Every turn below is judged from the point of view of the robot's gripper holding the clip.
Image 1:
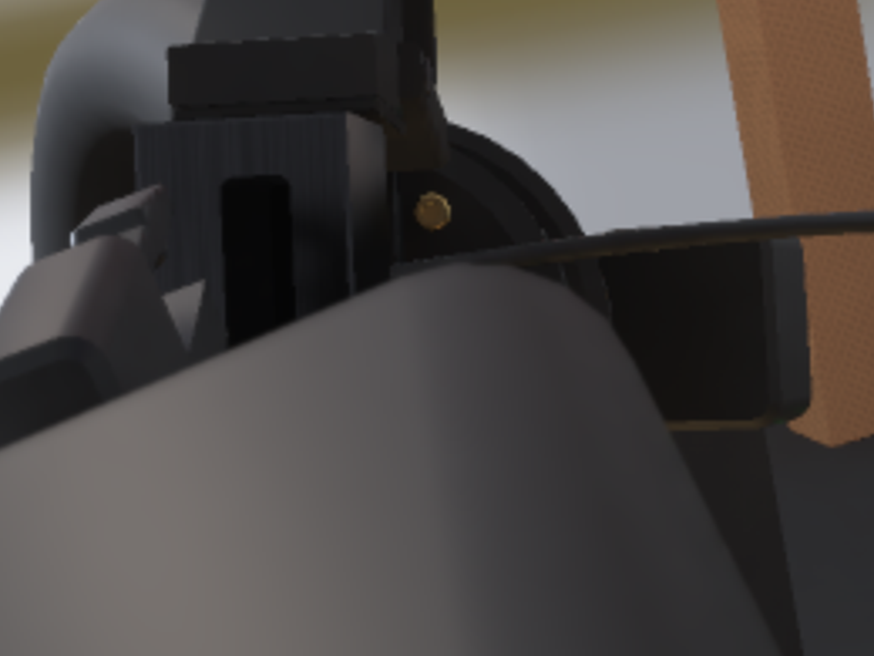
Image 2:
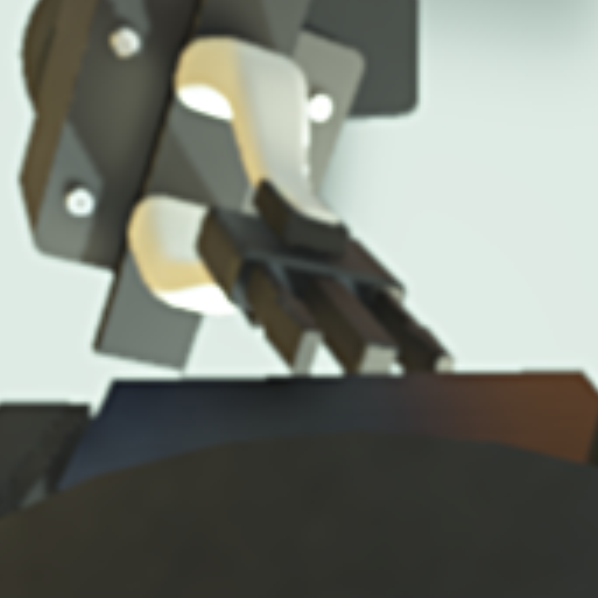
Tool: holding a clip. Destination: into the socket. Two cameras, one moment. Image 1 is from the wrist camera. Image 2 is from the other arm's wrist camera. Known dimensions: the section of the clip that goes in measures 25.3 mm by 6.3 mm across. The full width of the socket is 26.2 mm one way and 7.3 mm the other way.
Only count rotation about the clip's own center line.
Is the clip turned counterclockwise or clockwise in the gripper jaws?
clockwise
